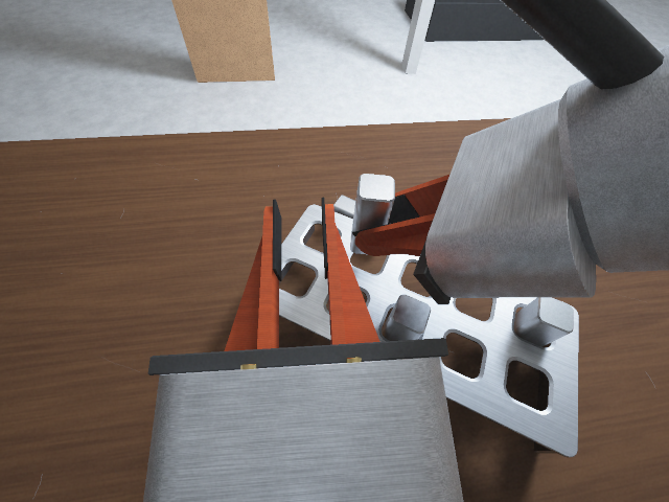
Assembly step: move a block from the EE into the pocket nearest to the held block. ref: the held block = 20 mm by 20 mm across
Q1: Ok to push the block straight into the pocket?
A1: No. Roll the block 20 deg clockwise, as seen from its back end. Move the block 5.0 mm to the right. Then guide it straight in.

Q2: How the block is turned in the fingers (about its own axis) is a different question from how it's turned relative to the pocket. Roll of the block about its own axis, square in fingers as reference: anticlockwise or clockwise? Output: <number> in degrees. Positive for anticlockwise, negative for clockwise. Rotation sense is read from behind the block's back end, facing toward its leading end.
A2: 20

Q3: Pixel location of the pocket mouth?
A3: [368, 256]

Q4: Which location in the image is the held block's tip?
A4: [364, 242]

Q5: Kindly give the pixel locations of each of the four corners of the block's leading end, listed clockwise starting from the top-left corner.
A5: [352, 230], [378, 233], [377, 255], [350, 252]

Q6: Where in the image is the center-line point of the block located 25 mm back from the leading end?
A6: [369, 220]

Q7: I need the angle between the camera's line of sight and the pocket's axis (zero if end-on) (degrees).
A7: 33

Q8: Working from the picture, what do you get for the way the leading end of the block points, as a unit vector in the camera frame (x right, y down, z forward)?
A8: [-0.04, 0.56, 0.83]

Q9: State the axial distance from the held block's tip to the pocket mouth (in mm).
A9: 16.6

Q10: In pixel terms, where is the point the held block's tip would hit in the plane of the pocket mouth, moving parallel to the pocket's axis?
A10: [361, 255]

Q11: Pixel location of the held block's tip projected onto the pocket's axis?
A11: [372, 243]

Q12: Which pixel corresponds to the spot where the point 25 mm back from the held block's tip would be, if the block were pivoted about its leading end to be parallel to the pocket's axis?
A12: [370, 219]

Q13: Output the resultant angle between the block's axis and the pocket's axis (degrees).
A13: 1
